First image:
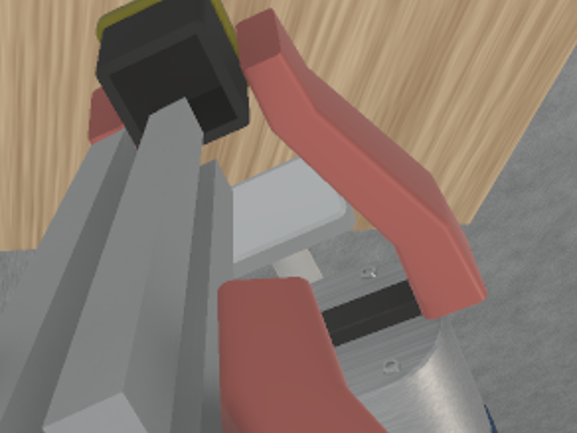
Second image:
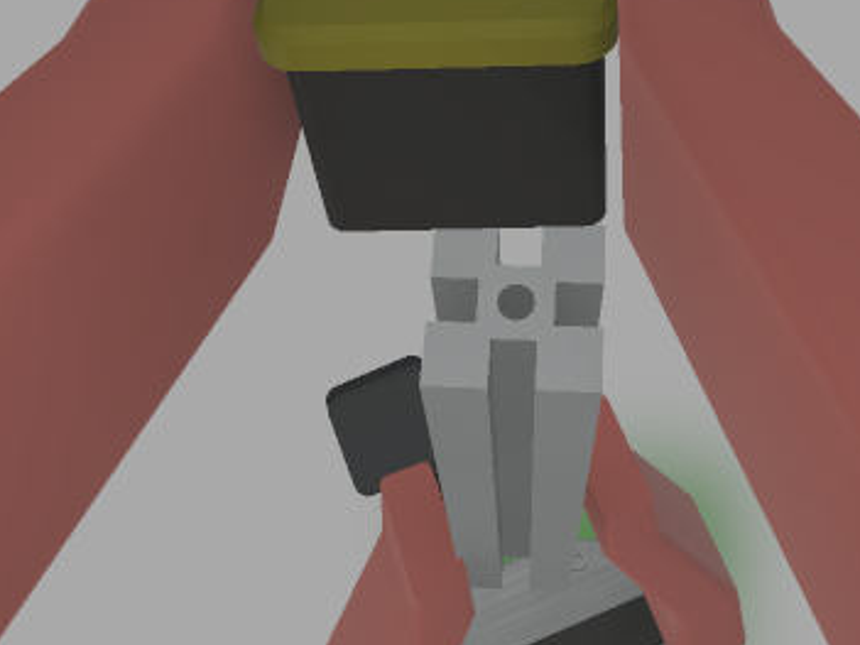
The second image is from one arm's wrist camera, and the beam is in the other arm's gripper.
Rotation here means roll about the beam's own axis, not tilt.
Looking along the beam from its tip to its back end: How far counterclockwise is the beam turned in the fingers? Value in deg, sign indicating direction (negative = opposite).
-23

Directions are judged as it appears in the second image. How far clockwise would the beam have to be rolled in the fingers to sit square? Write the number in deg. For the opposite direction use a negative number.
-23

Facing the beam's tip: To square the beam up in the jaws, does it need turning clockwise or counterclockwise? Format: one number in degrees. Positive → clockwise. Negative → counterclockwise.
-23

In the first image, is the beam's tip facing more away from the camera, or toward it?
Away

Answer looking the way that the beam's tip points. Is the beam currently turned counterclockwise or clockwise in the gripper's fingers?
Counterclockwise
